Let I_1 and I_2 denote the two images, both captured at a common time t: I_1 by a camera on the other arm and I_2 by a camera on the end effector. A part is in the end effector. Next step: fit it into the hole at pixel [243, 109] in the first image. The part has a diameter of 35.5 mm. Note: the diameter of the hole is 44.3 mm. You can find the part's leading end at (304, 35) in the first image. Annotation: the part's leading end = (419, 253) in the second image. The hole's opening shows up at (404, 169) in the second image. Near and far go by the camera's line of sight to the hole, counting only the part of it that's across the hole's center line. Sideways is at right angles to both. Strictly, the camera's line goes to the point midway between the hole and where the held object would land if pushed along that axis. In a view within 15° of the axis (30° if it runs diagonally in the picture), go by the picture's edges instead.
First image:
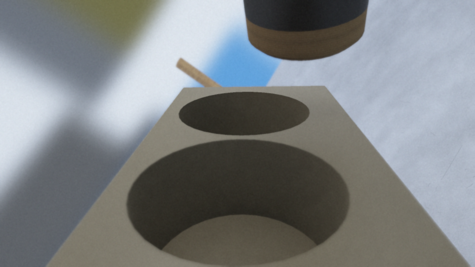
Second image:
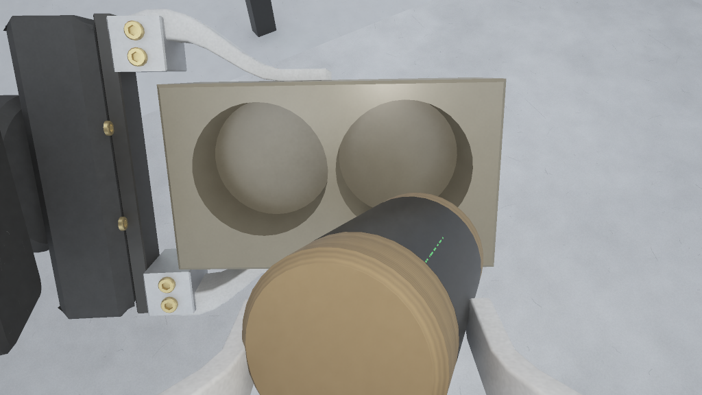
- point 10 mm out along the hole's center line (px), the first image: (243, 80)
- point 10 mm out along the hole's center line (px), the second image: (407, 176)
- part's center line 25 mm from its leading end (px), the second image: (397, 281)
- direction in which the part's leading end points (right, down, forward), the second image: [0.35, -0.15, 0.93]
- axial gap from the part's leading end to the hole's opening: 24 mm
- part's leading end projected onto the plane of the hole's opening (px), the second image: (410, 226)
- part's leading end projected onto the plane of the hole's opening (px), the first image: (299, 106)

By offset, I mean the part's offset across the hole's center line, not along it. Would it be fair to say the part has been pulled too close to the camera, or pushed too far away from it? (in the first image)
pushed

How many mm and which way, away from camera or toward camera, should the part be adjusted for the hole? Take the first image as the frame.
4 mm toward the camera.

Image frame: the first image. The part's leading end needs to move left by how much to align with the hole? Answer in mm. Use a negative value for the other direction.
19

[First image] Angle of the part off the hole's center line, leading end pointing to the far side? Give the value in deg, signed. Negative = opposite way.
19.5

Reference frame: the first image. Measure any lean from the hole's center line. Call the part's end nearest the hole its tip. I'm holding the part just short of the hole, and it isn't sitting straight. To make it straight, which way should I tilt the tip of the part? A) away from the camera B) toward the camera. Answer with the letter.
B

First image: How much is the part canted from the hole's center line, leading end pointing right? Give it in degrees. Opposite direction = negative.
4.5

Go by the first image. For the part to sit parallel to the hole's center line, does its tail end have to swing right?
yes

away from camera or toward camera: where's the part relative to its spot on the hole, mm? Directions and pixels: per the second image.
away from camera, 19 mm
